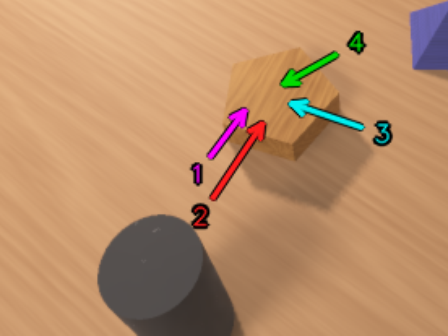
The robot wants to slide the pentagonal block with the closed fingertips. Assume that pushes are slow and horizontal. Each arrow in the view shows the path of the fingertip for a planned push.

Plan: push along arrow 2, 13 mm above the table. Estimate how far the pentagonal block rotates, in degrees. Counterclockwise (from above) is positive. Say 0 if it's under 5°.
0

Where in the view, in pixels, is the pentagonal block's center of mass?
[279, 102]
